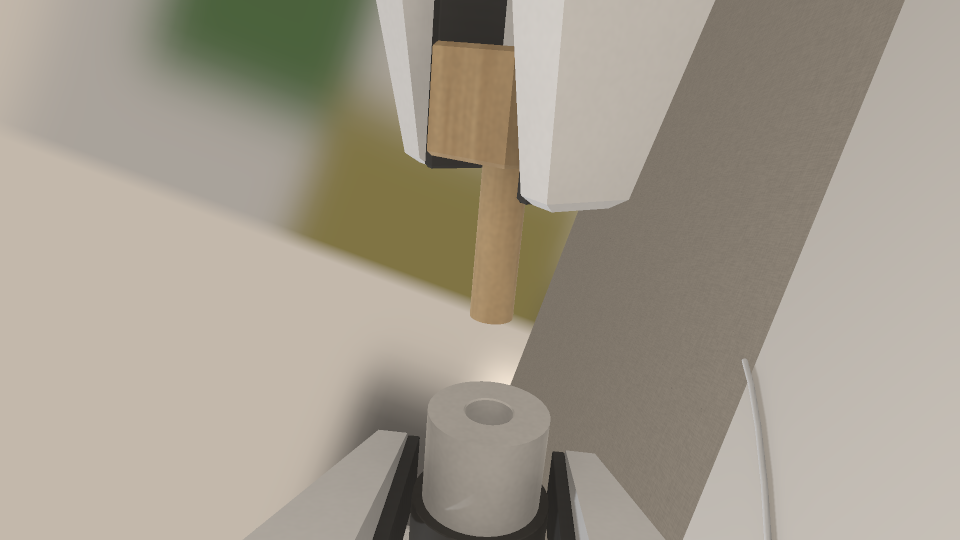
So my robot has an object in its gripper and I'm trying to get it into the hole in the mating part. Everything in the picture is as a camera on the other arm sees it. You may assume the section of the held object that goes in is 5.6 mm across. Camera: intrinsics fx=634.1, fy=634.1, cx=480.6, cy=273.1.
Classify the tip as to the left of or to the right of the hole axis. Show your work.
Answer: Tip at [491, 315], hole at [489, 411]
Gap along the axis ≈ 14.4 mm
Pushed straight in, it lands at [481, 412]
Its miss has a component of 7.1 px to the left
Scale that way ≈ 7.29 px/mm
Offset = 7.1 / 7.29 = 1.0 mm
So: Left

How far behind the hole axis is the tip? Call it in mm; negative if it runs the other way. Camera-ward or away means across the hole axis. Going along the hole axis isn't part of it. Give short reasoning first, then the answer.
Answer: Tip at [491, 315], hole at [489, 411]
Gap along the axis ≈ 14.4 mm
Pushed straight in, it lands at [481, 412]
Its miss has a component of 2.6 px toward the viewer
Scale that way ≈ 3.83 px/mm
Offset = 2.6 / 3.83 = 0.7 mm
So: -0.7

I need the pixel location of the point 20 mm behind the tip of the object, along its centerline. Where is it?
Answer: [506, 161]

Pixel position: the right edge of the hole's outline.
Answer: [513, 413]

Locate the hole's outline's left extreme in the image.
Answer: [465, 408]

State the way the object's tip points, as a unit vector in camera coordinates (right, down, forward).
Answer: [-0.08, 0.94, 0.32]

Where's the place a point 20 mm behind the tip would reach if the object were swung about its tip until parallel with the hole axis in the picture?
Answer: [506, 161]
